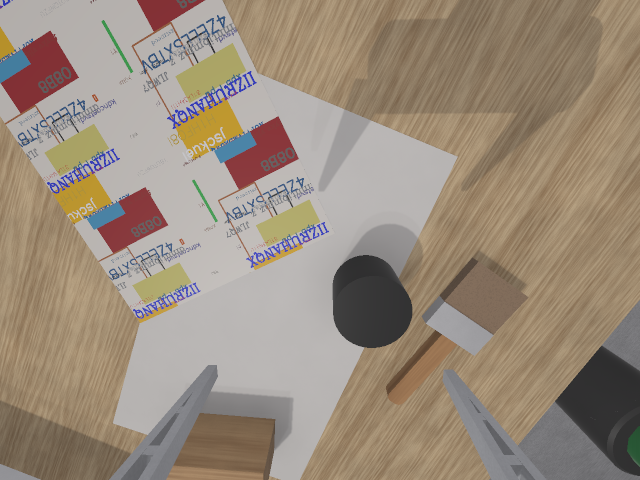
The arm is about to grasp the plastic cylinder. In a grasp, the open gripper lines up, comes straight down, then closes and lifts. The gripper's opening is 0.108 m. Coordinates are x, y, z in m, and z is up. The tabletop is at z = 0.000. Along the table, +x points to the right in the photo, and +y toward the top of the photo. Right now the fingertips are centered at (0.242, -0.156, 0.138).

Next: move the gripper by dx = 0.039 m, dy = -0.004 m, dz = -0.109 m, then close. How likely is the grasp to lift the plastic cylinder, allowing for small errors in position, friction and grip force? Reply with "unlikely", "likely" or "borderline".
likely

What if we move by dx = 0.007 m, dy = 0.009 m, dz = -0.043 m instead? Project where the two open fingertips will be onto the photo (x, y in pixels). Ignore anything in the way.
(252, 311) and (430, 314)
